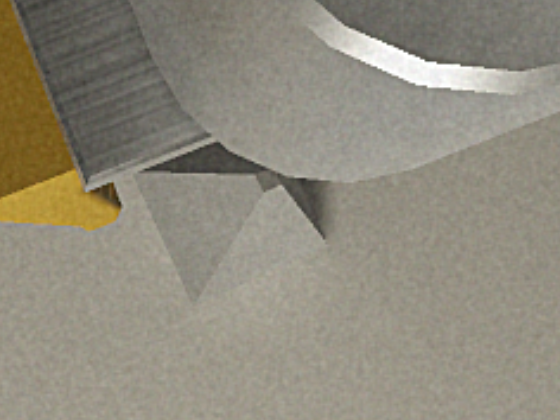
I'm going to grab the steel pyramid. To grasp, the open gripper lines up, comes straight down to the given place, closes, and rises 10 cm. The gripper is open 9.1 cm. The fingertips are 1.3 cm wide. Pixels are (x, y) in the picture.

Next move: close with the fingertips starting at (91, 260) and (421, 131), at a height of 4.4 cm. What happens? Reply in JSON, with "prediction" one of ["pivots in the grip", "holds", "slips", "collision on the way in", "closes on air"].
{"prediction": "holds"}
